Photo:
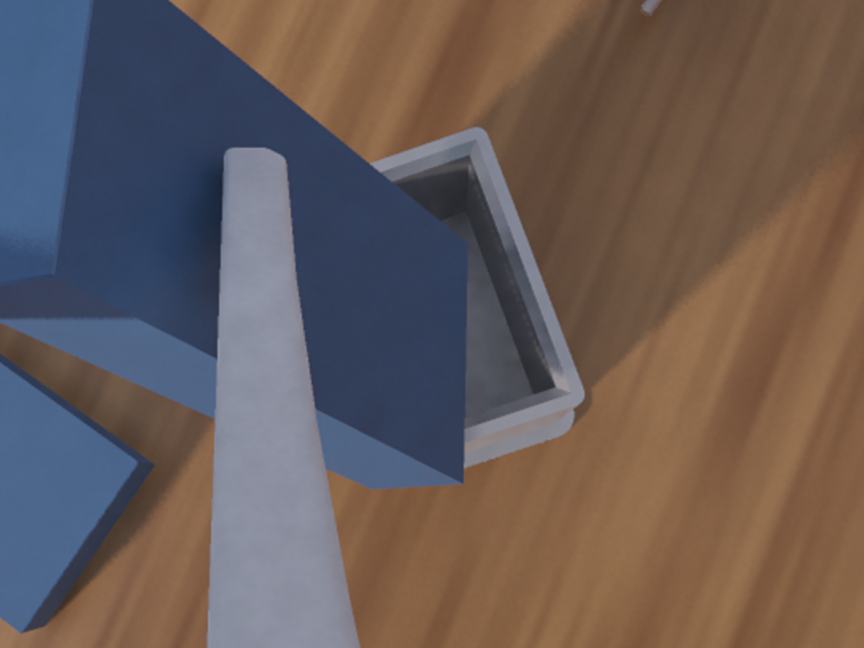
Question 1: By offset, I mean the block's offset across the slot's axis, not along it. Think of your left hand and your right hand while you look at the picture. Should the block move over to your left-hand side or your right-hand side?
It should move over to the right-hand side.
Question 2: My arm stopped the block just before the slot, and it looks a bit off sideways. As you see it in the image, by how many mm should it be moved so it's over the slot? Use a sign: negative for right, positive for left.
-5 mm
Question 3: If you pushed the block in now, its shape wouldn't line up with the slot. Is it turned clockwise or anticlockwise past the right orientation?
It's turned clockwise past it.
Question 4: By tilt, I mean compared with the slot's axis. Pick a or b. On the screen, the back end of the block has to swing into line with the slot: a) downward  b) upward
a
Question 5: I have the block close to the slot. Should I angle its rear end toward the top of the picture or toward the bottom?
Bottom
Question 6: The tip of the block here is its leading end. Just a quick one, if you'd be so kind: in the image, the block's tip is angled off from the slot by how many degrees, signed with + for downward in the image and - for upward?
+12°
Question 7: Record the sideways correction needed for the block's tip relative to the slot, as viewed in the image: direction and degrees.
Left, 25°
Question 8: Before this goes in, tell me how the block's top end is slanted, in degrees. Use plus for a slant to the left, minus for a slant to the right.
+25°
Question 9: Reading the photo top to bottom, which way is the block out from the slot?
Toward the bottom
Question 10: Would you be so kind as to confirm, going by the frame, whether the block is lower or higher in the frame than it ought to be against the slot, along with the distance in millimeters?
Lower, 10 mm
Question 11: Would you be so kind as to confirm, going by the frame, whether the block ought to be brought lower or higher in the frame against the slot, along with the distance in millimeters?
Higher, 10 mm
